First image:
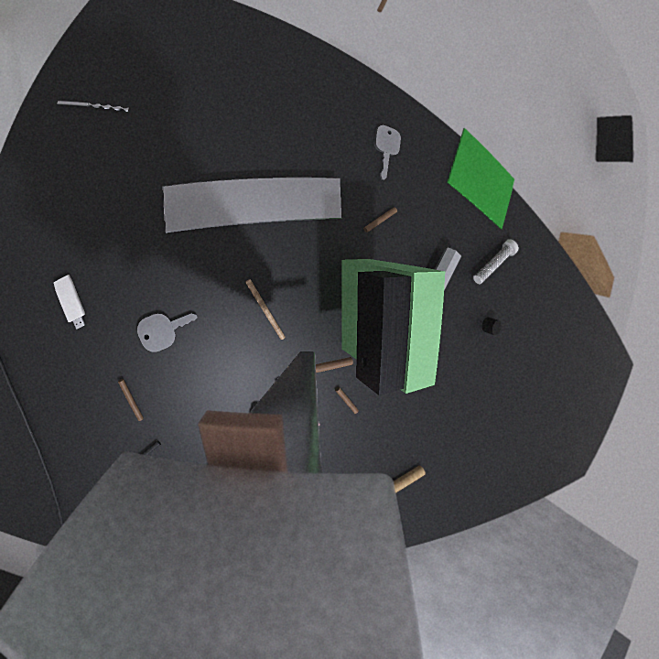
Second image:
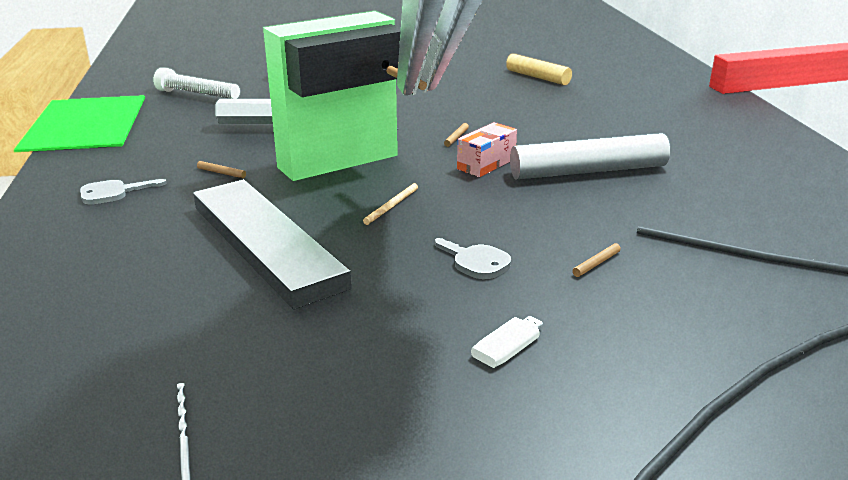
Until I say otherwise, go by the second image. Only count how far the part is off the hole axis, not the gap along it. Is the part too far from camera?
No

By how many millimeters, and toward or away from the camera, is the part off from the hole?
2 mm toward the camera.

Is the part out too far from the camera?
No

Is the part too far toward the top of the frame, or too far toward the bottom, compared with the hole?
Too far toward the bottom

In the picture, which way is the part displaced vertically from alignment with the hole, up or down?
Down
